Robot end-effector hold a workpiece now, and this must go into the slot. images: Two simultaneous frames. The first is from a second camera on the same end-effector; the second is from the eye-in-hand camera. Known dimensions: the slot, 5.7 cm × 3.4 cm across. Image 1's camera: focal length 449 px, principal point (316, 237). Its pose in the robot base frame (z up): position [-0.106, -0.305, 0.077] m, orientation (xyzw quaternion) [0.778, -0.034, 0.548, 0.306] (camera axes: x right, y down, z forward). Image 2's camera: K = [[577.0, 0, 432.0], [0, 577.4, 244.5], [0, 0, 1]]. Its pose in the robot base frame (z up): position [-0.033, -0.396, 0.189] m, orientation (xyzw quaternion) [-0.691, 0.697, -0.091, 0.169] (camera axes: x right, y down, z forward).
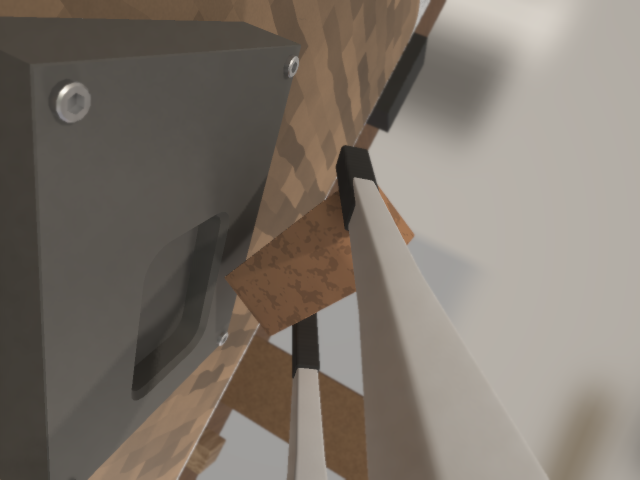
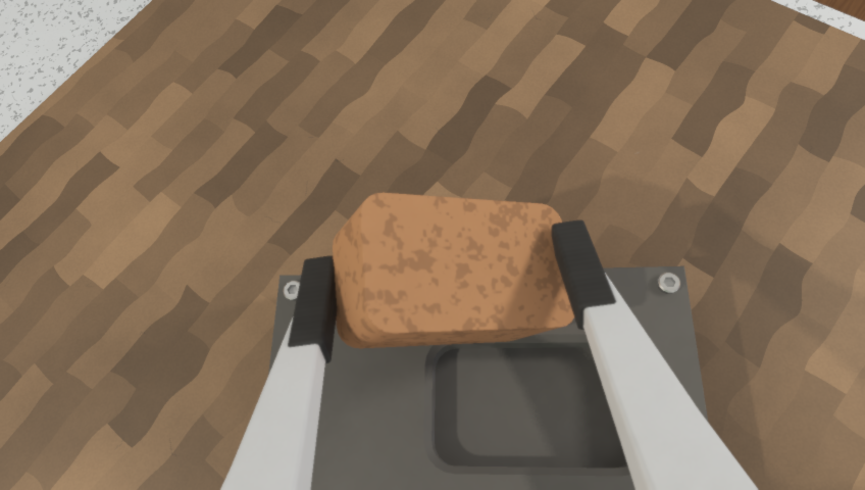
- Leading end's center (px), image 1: (292, 226)
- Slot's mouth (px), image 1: (181, 307)
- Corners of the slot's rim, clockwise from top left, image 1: (151, 258), (229, 211), (201, 339), (134, 402)
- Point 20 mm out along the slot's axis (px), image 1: (235, 339)
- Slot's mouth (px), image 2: (532, 401)
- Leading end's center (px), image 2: (432, 285)
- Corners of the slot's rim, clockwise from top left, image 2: (432, 342), (630, 340), (645, 468), (430, 465)
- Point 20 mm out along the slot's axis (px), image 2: (536, 393)
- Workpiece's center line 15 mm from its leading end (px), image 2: (456, 272)
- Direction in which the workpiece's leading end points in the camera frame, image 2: [-0.40, 0.29, 0.87]
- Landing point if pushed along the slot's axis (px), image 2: (438, 302)
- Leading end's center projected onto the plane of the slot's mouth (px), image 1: (248, 203)

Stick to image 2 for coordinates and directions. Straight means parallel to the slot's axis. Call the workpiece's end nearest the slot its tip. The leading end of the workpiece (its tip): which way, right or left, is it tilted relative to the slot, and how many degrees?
Left, 30°

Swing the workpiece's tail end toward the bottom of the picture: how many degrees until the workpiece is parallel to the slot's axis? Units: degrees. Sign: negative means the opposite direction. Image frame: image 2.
-3

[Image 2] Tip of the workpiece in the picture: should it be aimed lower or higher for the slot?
lower

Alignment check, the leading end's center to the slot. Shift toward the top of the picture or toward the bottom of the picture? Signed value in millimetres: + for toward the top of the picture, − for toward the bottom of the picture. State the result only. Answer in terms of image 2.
-30

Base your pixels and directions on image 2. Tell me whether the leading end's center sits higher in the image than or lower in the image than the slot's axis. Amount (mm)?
30 mm higher

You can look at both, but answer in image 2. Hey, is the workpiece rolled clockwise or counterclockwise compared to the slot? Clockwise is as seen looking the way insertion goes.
Counterclockwise

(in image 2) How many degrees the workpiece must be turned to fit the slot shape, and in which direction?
7° clockwise

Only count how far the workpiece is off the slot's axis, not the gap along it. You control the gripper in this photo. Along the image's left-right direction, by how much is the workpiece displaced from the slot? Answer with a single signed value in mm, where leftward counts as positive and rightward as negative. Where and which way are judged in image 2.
+26 mm
